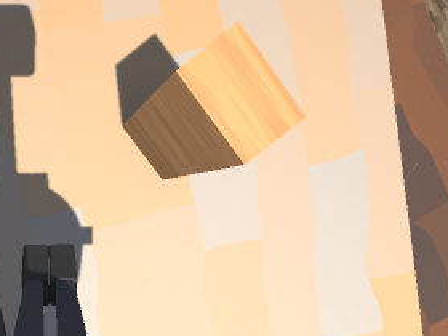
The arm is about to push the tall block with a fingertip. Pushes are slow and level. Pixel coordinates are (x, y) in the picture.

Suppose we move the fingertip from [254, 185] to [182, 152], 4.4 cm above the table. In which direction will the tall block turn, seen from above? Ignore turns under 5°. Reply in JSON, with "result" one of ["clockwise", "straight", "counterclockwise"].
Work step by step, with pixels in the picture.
In the picture, it goes mostly left.
The center of mass is at [189, 122]. Projected to the push's height, it's at [183, 125].
The push's line passes below the center of mass.
Pushing left, below the center of mass, turns it clockwise.
Answer: {"result": "clockwise"}
